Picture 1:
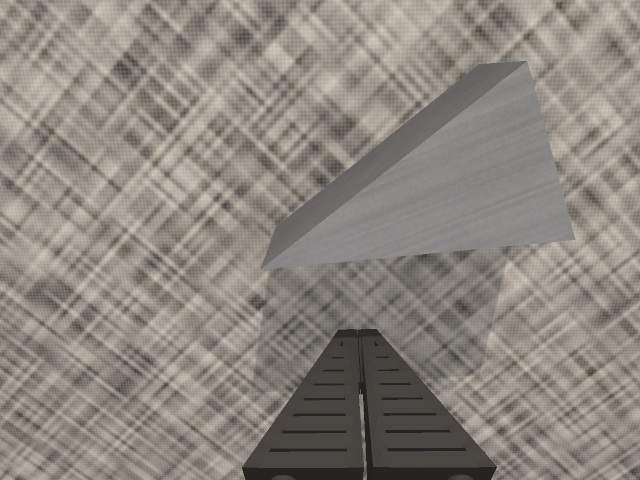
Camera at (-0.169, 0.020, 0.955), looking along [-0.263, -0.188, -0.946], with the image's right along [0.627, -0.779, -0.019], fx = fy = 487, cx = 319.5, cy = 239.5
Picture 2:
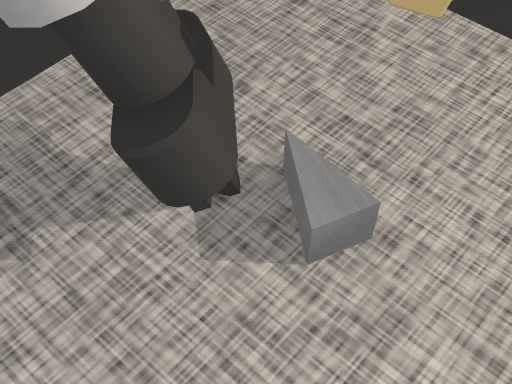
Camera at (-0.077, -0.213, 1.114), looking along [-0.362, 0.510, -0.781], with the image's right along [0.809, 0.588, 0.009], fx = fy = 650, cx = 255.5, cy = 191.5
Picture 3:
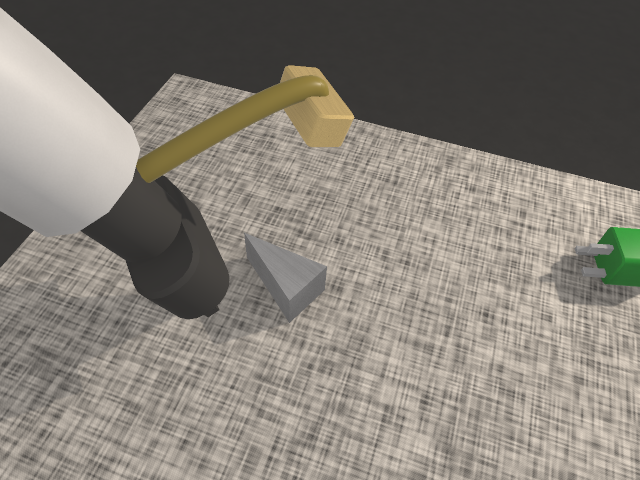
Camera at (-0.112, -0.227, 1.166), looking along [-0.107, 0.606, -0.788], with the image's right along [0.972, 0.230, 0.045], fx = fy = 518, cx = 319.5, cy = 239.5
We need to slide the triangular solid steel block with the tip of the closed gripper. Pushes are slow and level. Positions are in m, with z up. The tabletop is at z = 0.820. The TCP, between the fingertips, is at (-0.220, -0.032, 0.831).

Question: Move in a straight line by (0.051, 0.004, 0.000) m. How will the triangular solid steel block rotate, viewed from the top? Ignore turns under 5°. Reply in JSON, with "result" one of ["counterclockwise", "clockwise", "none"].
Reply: {"result": "counterclockwise"}
